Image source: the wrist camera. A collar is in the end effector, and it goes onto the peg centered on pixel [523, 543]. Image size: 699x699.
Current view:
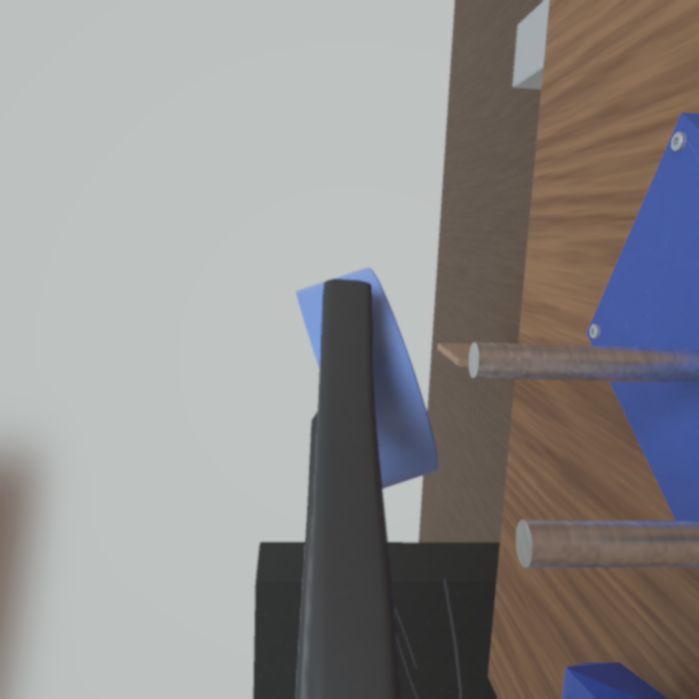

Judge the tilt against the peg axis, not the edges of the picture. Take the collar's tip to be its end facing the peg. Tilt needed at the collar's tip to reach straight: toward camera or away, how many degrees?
Away, 7°

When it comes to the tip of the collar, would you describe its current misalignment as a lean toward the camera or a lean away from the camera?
Toward

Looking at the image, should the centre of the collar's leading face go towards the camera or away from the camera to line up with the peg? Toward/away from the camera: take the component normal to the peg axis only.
Towards

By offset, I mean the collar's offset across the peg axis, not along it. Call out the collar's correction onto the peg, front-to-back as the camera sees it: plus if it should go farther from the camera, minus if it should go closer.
-11.3 mm

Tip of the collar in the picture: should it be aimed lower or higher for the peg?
lower

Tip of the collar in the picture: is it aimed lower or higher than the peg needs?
higher
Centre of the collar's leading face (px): (401, 368)
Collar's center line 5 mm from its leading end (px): (375, 377)
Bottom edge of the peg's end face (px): (524, 567)
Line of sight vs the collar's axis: 85°
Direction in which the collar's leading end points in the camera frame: [0.95, -0.32, 0.02]
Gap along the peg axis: 0.0180 m
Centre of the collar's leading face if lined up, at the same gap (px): (413, 543)
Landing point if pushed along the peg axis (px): (498, 370)
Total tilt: 20°
